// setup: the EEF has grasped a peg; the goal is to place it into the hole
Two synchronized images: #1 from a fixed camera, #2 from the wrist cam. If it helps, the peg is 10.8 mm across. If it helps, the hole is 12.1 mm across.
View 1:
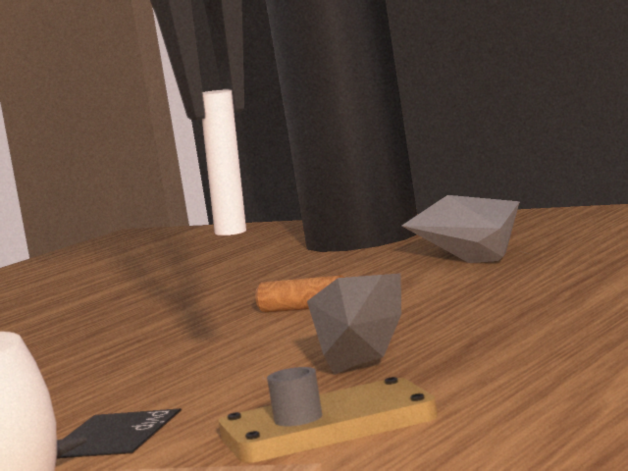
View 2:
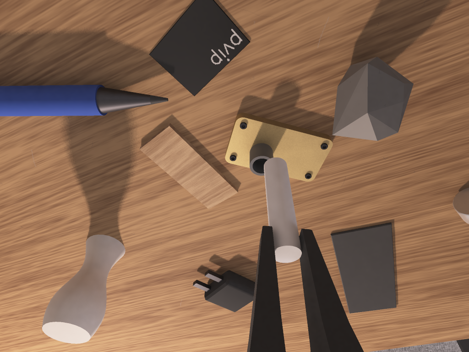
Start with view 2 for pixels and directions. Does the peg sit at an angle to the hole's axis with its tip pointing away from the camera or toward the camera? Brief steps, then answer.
If it were straight, the peg would be seen about 37° from end-on
It's seen about 41° from end-on
Its rear end leans 41 - 37 = 4° away from the camera, so its tip points toward the camera
=> Toward
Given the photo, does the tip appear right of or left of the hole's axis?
Right
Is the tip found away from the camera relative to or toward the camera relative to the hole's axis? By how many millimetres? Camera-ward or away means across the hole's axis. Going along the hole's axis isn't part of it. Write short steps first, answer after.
View 2: tip at (275,166), hole at (261,166)
View 1: tip at (230,231), hole at (291,374)
Let g be the gap along the axis, d the offset away from view 2's camera, and s the offset to the right in view 2
s ≈ 7.2 mm
In view 2 it looks 0.4 mm out along the axis: 0.6 g + 0.8 d - 0.02 s = 0.4
In view 1 it looks 51.1 mm out along the axis: 0.97 g - 0.2 d + 0.14 s = 51.1
Solving: g = 44.8 mm, d = -33.0 mm
=> Toward, 33.0 mm
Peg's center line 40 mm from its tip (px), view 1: (217,115)
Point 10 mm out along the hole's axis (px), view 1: (286,344)
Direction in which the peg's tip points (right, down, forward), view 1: [0.09, 0.97, 0.20]
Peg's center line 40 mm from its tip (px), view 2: (284,236)
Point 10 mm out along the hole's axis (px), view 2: (262,175)
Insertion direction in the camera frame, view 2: [0.04, -0.62, 0.78]
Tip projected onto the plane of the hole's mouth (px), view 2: (270,120)
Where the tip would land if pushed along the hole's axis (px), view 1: (251,358)
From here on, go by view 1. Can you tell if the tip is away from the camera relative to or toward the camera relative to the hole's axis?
Away
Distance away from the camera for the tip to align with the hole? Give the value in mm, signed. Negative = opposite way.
-31.2
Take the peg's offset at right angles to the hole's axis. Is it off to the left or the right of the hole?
left
